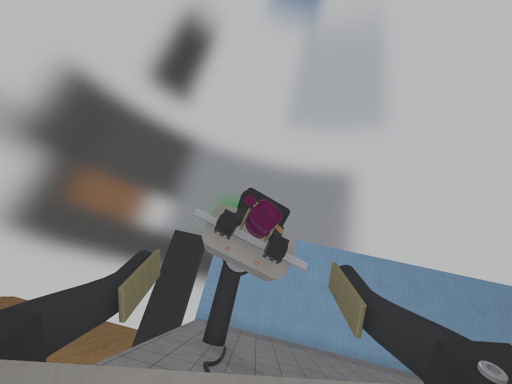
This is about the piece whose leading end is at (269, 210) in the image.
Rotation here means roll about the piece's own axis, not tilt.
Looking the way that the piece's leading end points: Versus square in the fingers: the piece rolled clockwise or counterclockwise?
Counterclockwise

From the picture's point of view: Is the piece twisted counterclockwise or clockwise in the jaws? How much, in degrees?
Clockwise, 18 degrees

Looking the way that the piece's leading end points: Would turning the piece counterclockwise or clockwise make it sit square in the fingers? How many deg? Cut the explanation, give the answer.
Clockwise, 18 degrees
